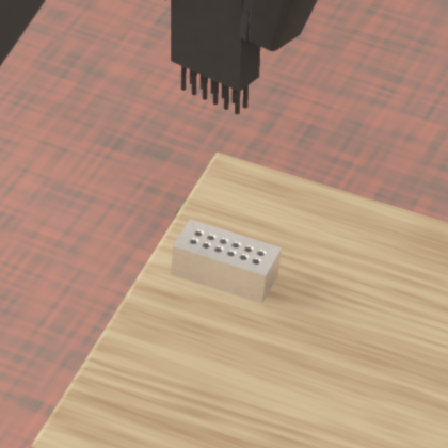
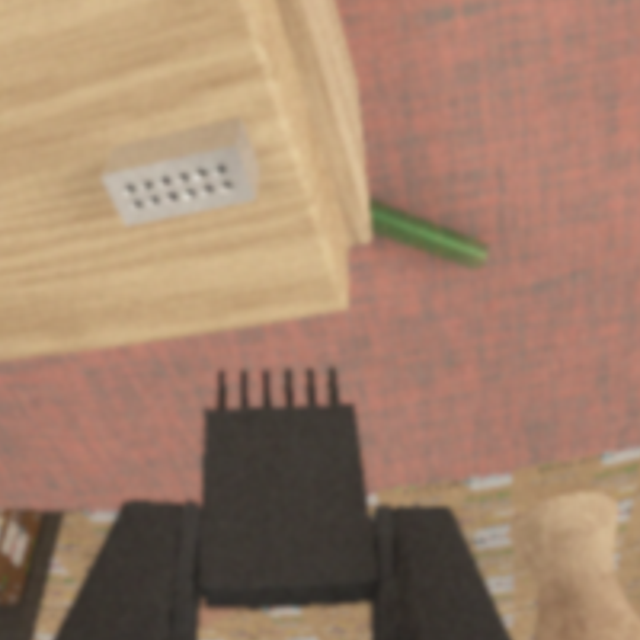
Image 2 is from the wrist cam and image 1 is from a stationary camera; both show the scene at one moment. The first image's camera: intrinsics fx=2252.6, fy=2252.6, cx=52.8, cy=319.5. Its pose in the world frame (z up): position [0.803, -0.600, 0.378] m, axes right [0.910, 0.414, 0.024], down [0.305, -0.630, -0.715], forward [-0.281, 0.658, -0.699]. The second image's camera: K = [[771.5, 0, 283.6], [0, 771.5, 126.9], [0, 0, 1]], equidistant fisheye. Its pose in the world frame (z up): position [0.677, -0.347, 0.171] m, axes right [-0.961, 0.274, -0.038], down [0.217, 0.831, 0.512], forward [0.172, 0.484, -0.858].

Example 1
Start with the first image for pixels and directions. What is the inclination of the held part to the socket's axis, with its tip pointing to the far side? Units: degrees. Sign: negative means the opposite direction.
-4

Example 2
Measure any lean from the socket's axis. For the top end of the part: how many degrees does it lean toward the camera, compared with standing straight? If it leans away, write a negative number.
-4°

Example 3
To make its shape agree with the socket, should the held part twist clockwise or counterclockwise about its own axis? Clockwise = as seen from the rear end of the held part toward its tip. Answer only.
Counterclockwise

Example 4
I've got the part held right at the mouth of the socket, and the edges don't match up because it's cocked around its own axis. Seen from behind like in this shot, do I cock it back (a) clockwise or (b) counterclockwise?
b

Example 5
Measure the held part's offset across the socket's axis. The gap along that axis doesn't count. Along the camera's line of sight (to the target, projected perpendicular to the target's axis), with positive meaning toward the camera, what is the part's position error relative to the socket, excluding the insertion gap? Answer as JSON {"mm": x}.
{"mm": -17.1}

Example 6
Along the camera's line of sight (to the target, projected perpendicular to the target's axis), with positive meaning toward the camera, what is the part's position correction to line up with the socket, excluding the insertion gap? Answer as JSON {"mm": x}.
{"mm": 17.1}

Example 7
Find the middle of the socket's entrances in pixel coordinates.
(227, 247)

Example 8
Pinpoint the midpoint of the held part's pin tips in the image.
(214, 97)

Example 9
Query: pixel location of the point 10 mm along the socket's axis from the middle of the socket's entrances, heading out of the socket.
(231, 207)

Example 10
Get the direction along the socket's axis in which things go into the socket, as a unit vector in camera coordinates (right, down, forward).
[-0.02, 0.71, 0.70]

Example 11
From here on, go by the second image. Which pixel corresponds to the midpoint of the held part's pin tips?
(276, 378)

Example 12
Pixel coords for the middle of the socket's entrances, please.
(177, 187)

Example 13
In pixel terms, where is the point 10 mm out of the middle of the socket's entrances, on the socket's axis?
(165, 235)

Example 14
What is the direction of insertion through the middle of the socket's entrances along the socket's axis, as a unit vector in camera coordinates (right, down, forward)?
[0.04, -0.51, 0.86]

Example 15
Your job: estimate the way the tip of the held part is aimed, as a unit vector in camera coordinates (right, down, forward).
[-0.05, -0.53, 0.85]

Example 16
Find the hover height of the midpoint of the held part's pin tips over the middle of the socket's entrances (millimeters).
21.9

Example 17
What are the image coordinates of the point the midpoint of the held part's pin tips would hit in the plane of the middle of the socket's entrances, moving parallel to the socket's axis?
(283, 257)

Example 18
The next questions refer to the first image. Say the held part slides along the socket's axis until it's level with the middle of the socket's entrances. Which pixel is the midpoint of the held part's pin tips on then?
(205, 185)

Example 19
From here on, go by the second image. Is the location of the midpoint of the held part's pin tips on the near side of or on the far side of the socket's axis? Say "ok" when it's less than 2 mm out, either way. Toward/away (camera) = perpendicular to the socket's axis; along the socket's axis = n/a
Far side

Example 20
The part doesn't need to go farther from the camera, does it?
No, it doesn't.

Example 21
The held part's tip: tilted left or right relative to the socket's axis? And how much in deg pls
5° left
